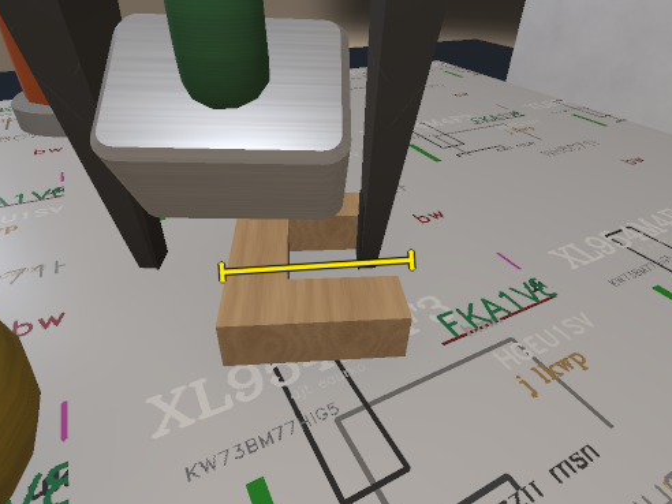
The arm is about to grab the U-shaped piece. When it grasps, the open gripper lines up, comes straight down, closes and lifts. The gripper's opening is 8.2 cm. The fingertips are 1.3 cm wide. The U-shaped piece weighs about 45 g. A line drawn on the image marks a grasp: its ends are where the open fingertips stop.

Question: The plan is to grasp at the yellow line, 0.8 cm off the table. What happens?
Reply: It's held firmly, and lifts cleanly.
